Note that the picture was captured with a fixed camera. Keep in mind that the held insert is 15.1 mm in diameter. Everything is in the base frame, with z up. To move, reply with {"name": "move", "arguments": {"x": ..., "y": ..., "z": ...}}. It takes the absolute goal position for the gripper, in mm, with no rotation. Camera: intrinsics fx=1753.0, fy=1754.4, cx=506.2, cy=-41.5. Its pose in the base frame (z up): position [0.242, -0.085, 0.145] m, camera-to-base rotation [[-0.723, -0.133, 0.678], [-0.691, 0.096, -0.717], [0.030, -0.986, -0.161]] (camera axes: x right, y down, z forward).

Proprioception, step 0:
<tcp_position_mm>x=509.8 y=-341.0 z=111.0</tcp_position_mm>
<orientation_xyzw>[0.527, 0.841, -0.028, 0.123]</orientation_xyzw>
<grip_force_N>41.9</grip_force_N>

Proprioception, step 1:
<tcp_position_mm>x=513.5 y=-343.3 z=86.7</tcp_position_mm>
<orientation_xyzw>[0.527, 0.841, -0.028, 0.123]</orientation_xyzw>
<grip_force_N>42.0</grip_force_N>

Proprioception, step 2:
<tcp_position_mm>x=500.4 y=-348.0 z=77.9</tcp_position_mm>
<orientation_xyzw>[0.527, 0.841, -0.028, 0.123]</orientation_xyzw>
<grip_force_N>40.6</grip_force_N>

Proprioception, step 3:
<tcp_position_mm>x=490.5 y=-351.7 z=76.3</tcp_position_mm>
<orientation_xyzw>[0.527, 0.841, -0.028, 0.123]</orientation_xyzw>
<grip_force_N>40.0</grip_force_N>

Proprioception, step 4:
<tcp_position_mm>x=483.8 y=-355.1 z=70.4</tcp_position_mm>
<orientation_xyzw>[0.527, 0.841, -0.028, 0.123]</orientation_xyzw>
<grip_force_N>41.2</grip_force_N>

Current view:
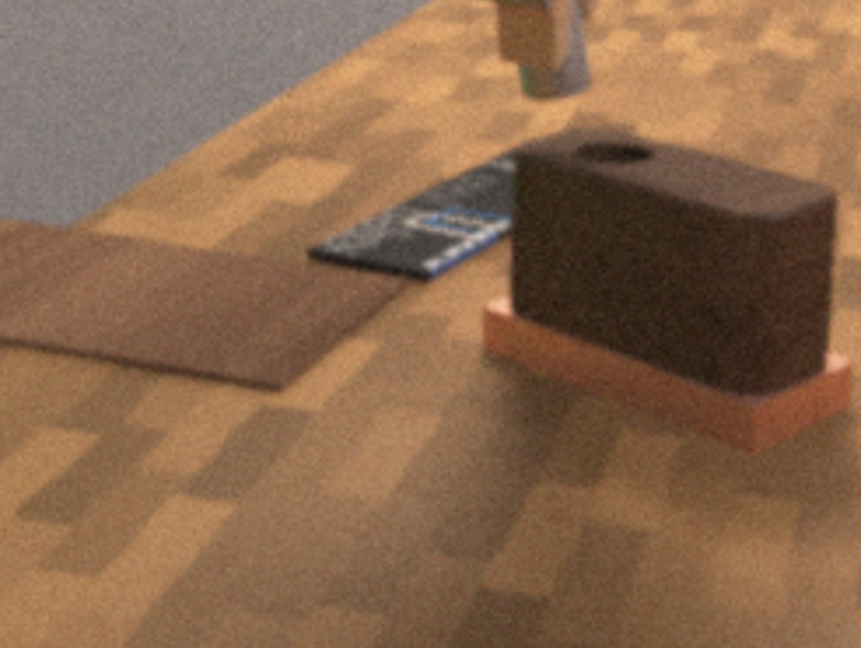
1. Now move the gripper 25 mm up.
{"name": "move", "arguments": {"x": 483.8, "y": -355.1, "z": 95.4}}
